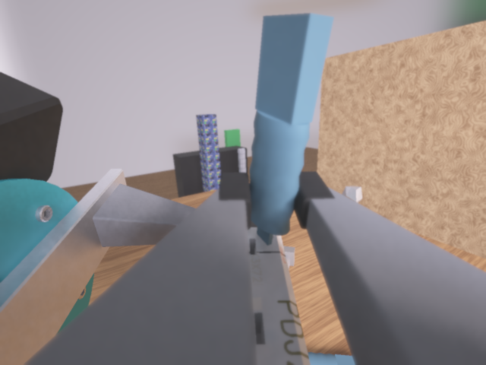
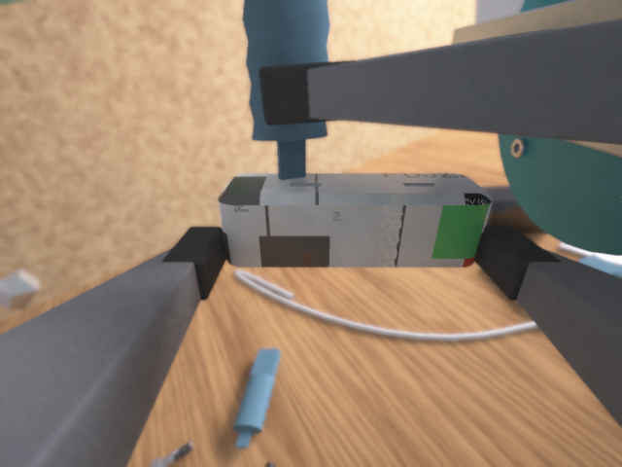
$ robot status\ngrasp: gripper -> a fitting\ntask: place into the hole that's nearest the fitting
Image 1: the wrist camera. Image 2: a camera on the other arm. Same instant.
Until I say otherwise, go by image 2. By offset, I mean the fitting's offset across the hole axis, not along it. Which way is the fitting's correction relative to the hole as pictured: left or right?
Right

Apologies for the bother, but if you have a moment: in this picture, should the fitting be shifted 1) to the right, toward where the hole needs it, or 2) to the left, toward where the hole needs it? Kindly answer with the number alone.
1

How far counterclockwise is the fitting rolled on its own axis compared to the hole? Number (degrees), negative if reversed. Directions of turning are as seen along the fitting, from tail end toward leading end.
30

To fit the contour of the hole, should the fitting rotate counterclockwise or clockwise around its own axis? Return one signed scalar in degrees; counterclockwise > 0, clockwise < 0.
-30

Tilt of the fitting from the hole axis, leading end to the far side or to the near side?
Near side

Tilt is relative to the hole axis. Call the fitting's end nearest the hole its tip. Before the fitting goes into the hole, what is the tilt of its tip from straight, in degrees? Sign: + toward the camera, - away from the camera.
+4°

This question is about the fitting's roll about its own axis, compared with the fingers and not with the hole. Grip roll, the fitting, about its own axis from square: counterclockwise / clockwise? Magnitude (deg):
30 degrees counterclockwise

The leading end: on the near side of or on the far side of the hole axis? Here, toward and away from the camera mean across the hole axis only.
Far side

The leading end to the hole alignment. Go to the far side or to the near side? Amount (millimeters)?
3.6 mm to the near side
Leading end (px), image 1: (263, 239)
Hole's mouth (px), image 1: (252, 246)
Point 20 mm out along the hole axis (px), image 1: (254, 188)
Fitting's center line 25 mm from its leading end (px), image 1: (274, 164)
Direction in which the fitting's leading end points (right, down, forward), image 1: [-0.07, 0.86, 0.50]
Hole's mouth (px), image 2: (304, 184)
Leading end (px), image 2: (292, 177)
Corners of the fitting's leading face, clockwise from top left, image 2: (278, 178), (303, 175), (306, 176), (280, 180)
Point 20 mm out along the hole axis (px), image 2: (303, 75)
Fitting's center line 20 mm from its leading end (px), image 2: (289, 72)
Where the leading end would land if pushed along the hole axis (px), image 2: (292, 179)
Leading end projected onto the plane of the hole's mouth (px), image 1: (263, 239)
